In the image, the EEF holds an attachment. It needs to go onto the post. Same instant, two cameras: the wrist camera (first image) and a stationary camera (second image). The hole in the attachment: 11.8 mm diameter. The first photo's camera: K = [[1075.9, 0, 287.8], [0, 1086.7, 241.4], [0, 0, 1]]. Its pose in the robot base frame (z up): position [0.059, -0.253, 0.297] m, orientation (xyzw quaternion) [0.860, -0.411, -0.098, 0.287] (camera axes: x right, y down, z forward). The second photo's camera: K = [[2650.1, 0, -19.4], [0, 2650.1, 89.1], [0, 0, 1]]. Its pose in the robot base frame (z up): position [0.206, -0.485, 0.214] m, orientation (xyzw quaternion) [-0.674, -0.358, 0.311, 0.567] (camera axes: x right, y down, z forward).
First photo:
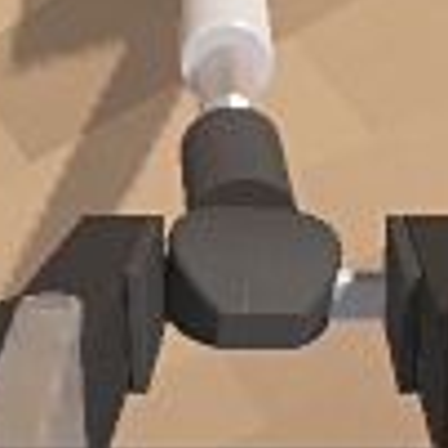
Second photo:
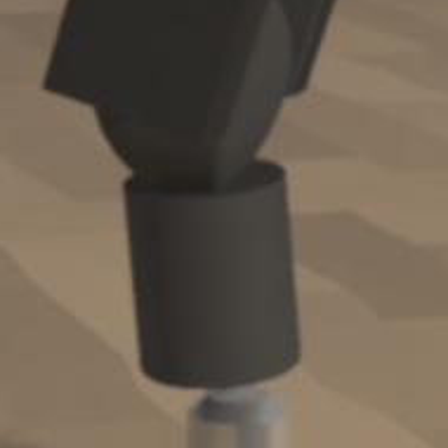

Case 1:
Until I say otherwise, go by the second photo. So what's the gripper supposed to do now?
Swing the attachment's back end 5.0° right and 3.1° to the far side, pivoting on its leading end. Shift the attachment 1.8 mm right. Then push it straight on.

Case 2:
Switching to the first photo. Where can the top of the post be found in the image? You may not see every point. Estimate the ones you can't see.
[229, 130]

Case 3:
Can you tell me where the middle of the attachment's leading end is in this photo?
[230, 149]

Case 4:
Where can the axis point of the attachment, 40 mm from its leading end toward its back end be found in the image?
[257, 310]

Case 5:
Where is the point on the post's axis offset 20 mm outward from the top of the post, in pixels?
[232, 193]

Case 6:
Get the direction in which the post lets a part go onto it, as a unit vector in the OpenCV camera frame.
[-0.07, -0.57, 0.82]

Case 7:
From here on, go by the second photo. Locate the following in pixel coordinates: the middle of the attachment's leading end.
[220, 363]

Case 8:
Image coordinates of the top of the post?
[237, 393]

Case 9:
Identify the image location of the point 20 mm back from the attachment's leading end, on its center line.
[204, 183]

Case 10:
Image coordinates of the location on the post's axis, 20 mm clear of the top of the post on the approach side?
[238, 211]

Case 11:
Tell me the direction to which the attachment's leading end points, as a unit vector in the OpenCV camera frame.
[0.10, 0.97, 0.21]

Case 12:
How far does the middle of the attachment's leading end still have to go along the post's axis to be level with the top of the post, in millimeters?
3.2 mm

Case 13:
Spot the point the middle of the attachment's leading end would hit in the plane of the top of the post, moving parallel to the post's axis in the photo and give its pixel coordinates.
[220, 392]

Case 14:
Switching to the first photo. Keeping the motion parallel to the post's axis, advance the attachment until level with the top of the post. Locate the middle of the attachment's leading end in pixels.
[230, 139]
